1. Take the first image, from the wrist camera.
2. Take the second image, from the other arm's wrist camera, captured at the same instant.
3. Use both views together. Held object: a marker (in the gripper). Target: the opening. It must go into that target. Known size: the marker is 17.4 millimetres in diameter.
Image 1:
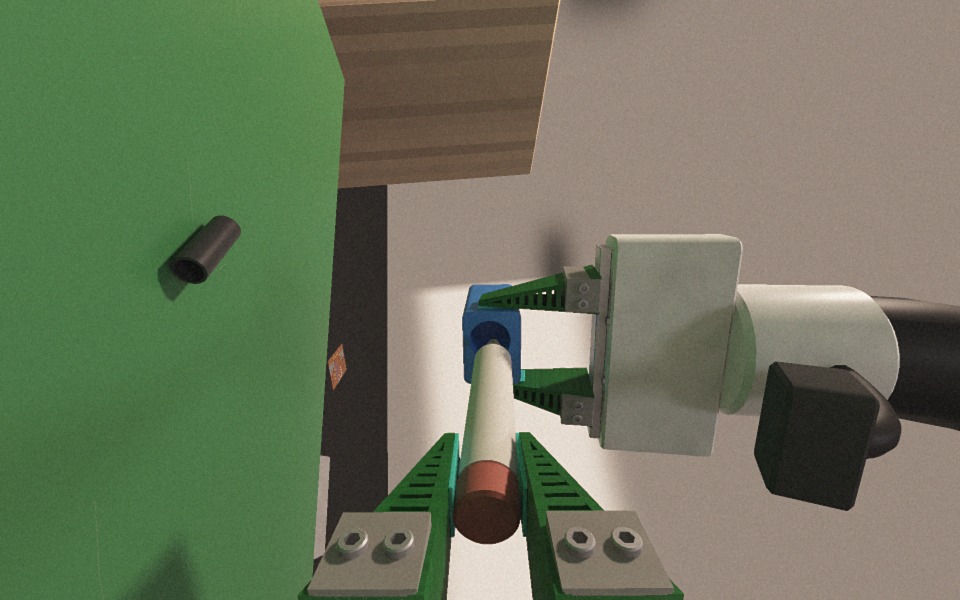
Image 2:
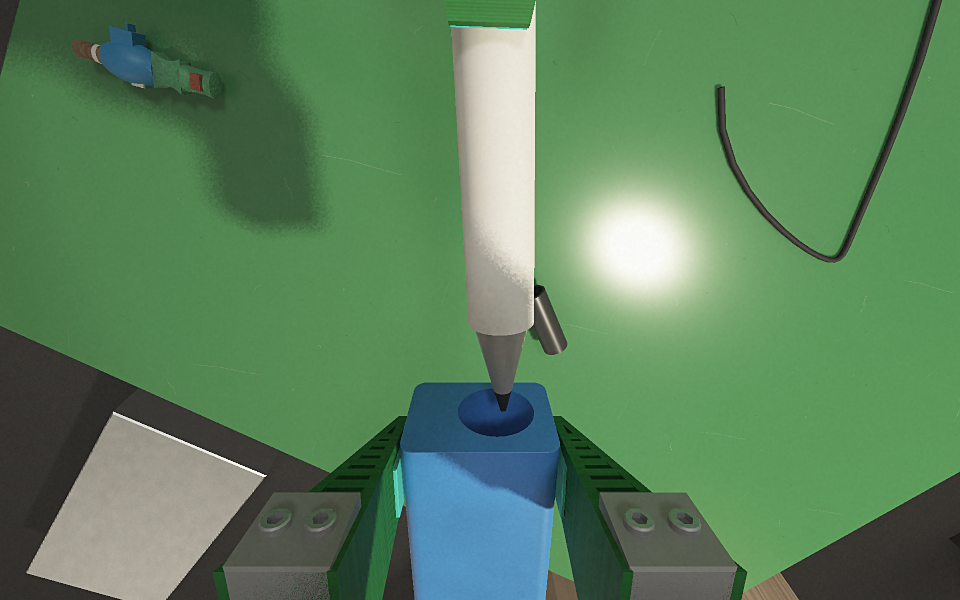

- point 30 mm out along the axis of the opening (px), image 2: [497, 318]
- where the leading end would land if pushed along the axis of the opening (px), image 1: [493, 337]
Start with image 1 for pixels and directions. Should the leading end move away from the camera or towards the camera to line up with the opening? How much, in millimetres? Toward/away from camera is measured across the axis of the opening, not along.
away, 2 mm
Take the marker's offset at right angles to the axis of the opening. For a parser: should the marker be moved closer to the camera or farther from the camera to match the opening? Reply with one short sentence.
It should be moved farther from the camera.
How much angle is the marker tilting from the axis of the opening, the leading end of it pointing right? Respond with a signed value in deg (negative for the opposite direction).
1
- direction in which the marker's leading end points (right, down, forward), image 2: [0.04, 0.94, 0.35]
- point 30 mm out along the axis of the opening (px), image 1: [489, 362]
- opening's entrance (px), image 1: [489, 340]
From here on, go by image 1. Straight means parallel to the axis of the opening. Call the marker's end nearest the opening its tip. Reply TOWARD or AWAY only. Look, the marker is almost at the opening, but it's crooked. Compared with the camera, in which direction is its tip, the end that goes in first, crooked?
TOWARD
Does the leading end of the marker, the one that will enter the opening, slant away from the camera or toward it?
toward
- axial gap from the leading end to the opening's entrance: 2 mm
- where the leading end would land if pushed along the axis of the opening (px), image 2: [503, 415]
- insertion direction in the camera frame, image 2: [0.00, 0.93, 0.37]
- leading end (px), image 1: [493, 338]
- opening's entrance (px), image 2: [495, 410]
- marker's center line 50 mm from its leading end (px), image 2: [498, 239]
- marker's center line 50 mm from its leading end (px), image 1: [491, 384]
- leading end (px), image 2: [503, 409]
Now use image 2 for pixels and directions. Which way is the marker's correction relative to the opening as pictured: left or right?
Left
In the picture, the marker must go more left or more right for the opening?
More left
